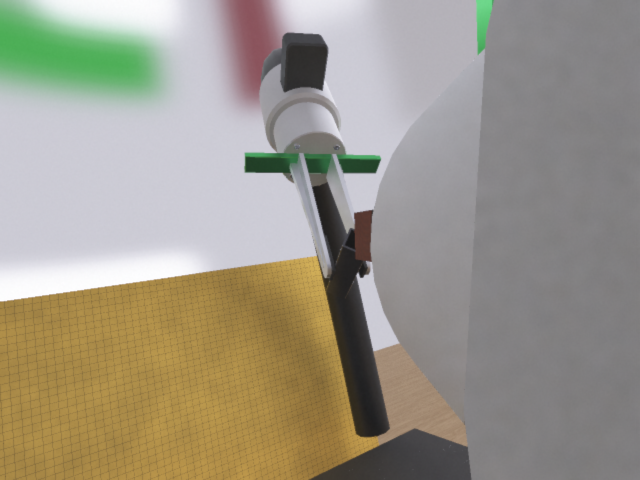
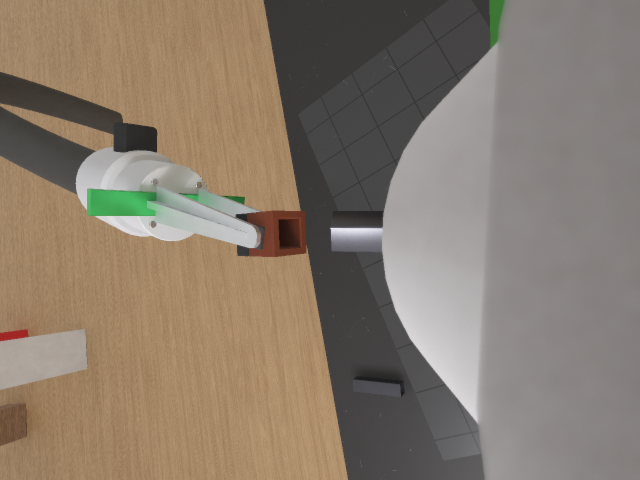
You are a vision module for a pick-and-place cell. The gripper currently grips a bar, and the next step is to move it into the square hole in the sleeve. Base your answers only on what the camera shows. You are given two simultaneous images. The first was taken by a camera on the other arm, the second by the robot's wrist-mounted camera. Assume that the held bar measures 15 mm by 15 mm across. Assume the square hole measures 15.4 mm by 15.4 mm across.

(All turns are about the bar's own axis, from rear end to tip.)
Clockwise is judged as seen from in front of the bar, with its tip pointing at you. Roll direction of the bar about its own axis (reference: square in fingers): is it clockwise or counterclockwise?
Clockwise

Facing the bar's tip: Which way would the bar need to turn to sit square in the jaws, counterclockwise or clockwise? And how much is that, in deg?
Counterclockwise, 33°
